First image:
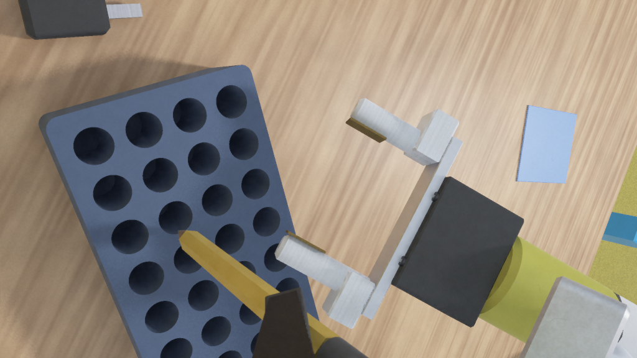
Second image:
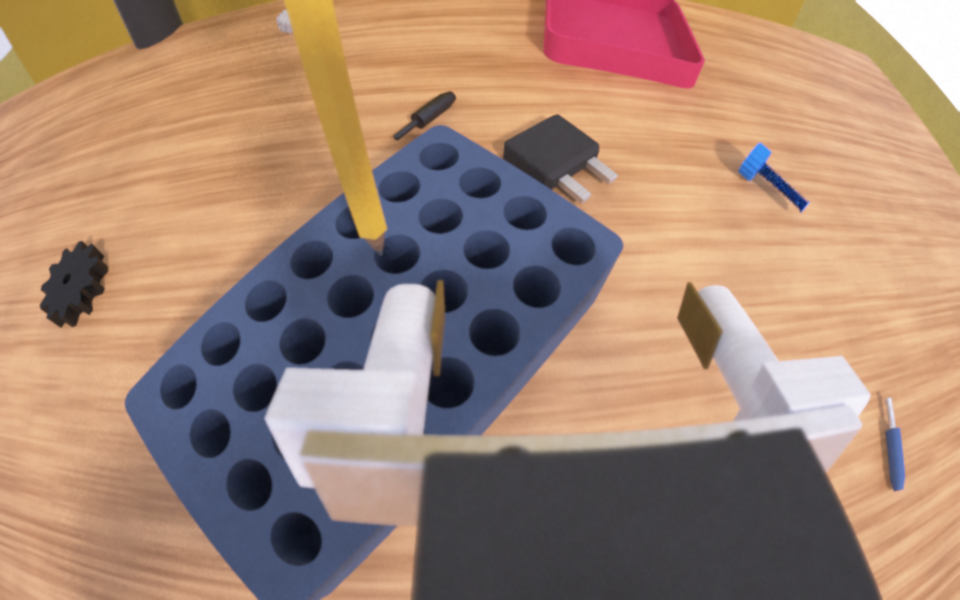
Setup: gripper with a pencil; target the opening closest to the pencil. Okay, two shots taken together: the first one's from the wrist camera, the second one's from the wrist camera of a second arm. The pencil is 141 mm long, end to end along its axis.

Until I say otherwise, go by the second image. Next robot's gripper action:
Move the pencil 5.5 mm to the right. Then slide it straight in.
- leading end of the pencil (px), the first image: (178, 231)
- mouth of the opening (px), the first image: (175, 217)
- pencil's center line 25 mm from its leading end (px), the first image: (196, 245)
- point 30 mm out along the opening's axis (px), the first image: (197, 232)
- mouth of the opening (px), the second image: (397, 253)
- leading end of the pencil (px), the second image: (380, 254)
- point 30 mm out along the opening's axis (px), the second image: (384, 198)
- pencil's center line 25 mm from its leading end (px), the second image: (366, 209)
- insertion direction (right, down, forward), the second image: [-0.03, 0.46, 0.89]
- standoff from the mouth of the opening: 4.2 mm
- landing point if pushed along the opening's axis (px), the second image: (382, 260)
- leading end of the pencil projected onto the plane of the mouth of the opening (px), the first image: (175, 229)

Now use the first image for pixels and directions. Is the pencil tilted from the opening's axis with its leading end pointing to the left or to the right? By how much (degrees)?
0 degrees
